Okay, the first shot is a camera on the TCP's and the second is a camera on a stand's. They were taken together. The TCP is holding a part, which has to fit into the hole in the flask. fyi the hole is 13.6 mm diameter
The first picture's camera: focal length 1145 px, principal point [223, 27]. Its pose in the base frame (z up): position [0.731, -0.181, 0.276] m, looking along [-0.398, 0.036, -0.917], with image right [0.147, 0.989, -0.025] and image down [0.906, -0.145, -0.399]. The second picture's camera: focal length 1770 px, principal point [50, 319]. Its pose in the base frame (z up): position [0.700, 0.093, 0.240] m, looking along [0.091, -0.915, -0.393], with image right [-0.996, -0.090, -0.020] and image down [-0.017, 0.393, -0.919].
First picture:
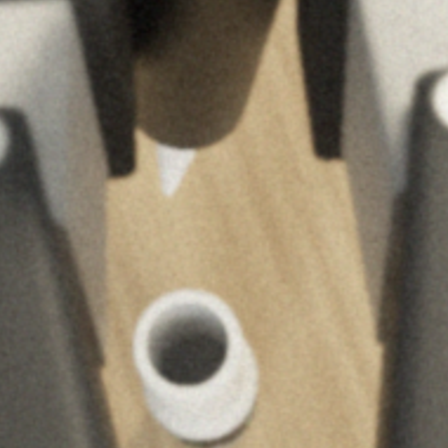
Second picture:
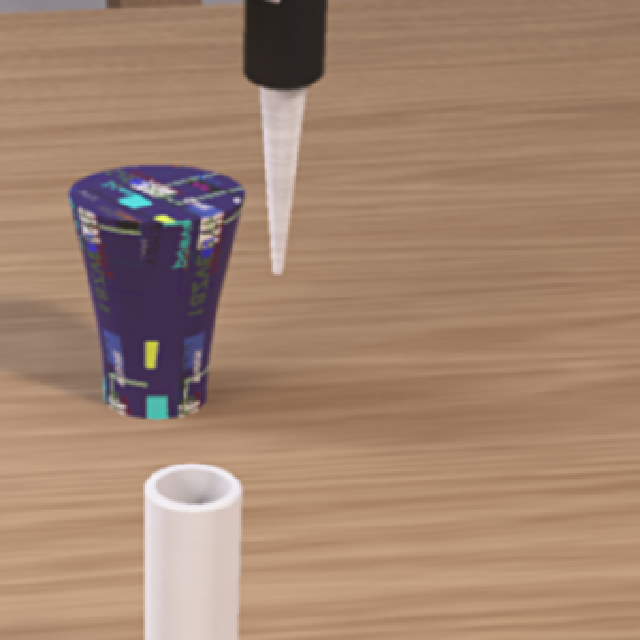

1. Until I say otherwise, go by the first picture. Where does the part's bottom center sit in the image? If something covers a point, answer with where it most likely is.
[168, 188]
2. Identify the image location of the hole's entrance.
[187, 344]
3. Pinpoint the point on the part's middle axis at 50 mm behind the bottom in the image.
[195, 37]
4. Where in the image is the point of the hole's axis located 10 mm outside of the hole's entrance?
[183, 334]
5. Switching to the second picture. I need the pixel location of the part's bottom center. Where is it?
[277, 272]
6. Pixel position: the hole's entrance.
[193, 486]
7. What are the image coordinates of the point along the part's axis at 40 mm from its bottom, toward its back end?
[284, 48]
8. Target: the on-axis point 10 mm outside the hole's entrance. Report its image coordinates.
[193, 436]
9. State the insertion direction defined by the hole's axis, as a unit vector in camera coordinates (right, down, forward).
[0.02, 0.92, 0.39]
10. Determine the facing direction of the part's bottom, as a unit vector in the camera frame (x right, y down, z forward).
[0.04, 0.87, 0.50]
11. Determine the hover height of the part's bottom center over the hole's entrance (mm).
42.3 mm
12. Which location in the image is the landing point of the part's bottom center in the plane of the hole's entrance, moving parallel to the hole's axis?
[270, 492]
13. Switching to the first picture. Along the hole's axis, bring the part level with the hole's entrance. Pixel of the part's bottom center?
[186, 257]
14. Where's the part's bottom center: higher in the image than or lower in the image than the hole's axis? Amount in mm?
Higher, 13.9 mm
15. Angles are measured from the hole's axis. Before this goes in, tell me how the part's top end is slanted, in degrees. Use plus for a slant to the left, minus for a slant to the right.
-7°
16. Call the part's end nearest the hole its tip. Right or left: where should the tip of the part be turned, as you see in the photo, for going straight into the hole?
right
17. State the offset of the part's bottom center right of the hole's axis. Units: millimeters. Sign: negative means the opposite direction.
-0.4
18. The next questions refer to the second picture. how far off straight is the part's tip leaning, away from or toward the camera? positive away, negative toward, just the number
+7°
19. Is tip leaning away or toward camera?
away
